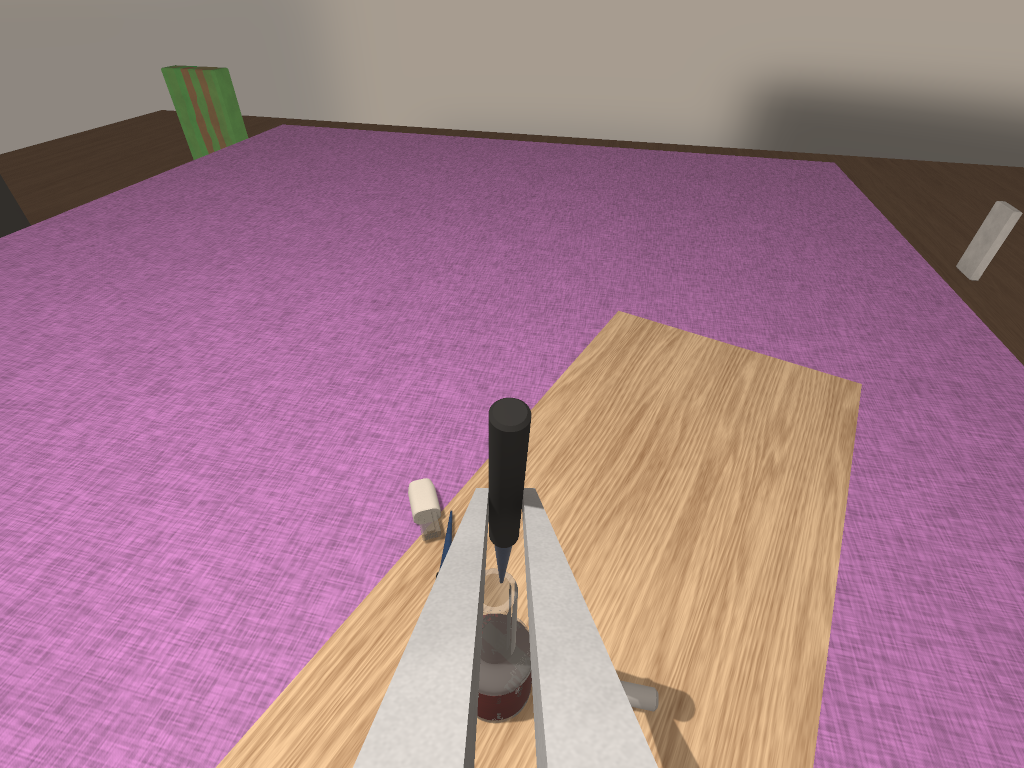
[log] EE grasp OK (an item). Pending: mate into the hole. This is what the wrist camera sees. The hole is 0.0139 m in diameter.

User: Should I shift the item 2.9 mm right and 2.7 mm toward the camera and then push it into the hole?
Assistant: Not yet. That move goes the wrong way. Tilt the item's top 10° away from the camera, pivoting on its tip. Shift the item 2.9 mm left and 2.7 mm toward the camera. Then slide it straight in.
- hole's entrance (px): (494, 589)
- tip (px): (501, 581)
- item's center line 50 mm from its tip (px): (504, 527)
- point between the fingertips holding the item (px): (505, 498)
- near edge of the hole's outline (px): (494, 606)
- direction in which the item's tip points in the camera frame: [-0.02, 0.65, 0.76]
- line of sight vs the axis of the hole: 29°
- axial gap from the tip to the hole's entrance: 1.4 mm
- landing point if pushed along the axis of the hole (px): (501, 583)
